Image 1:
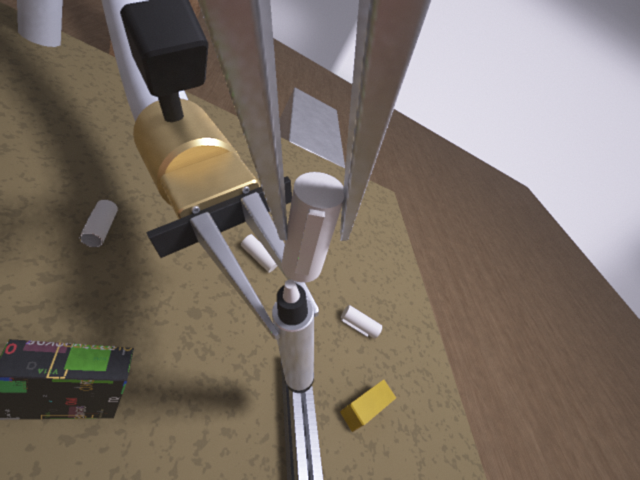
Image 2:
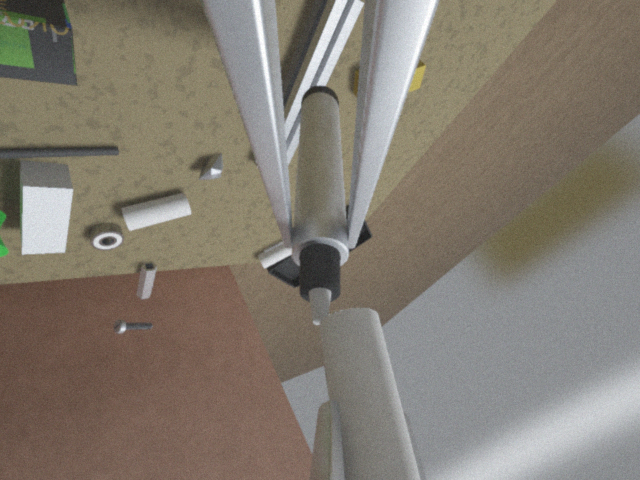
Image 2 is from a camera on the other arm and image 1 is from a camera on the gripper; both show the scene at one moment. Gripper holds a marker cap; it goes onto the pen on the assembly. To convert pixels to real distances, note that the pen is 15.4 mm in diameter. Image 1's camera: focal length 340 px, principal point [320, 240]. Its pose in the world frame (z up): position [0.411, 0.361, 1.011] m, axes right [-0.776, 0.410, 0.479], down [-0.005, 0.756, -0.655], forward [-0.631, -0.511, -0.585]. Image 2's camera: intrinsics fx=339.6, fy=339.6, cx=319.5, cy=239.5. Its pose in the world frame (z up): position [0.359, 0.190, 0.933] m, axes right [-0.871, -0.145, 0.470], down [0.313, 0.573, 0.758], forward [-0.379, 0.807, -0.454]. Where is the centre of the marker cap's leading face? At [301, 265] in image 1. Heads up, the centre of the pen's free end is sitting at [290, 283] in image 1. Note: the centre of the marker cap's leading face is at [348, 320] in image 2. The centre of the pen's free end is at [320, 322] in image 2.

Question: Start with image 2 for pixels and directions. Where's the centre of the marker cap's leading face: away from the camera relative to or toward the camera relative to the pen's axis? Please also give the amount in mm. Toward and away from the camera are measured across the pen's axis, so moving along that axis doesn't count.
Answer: Toward, 4 mm

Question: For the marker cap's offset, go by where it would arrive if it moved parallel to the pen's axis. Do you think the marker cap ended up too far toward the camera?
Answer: Yes

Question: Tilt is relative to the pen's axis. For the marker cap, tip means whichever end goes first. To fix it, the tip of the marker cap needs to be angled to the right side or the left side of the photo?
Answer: It needs to be angled to the right side.

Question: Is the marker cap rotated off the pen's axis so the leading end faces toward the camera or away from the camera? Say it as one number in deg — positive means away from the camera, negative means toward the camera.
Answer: -4.8
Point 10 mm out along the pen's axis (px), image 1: [288, 271]
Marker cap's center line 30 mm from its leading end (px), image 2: [370, 429]
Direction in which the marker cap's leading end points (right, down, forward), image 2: [-0.14, -0.81, 0.57]
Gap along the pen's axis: 2 mm
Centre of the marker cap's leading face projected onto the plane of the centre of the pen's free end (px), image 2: [348, 315]
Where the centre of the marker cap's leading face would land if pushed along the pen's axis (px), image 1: [301, 267]

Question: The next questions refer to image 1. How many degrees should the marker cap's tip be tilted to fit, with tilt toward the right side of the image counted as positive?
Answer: 9.3°
